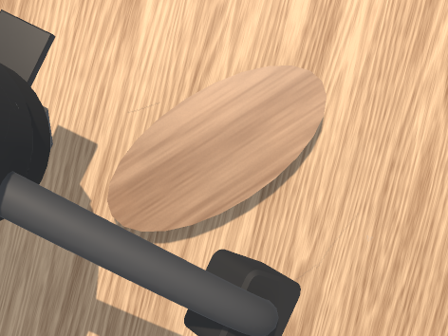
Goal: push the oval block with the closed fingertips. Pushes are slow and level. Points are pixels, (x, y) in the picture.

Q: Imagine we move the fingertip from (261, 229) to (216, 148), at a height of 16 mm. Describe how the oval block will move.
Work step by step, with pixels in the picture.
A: In the picture, it goes mostly up.
The center of mass is at (217, 148).
The push's line passes through the center of mass.
Pushing up, through the center of mass, slides it with almost no turn.
Answer: It slides along with almost no turn.
